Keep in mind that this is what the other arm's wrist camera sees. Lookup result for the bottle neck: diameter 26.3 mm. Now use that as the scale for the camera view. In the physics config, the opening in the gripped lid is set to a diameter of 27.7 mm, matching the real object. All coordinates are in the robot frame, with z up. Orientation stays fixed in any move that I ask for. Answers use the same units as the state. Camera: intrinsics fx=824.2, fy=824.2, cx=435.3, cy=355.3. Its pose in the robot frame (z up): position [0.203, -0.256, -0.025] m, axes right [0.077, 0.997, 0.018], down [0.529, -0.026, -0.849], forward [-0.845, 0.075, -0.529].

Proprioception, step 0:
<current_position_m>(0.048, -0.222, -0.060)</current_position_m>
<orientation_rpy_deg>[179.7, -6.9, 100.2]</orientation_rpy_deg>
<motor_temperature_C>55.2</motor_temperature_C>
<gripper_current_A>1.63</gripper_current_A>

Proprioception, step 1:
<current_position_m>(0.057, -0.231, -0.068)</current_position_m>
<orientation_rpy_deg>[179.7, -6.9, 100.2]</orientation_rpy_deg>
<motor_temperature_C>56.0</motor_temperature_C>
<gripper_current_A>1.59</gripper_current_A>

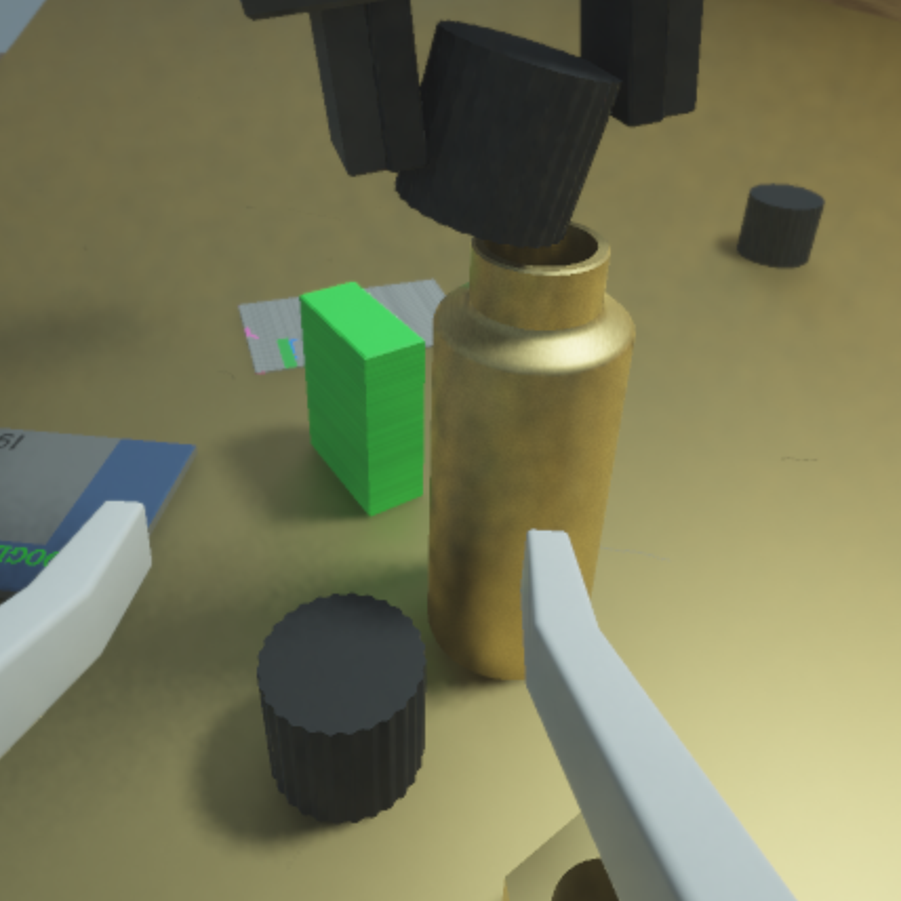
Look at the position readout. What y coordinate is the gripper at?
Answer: -0.231 m
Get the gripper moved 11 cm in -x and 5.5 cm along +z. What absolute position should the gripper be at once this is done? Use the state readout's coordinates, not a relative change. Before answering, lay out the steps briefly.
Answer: Now at (0.057, -0.231, -0.068)
Move by (-0.110, 0.000, 0.055)
x: 0.057 - 0.110 = -0.053
y: -0.231 + 0.000 = -0.231
z: -0.068 + 0.055 = -0.013
Answer: (-0.053, -0.231, -0.013)
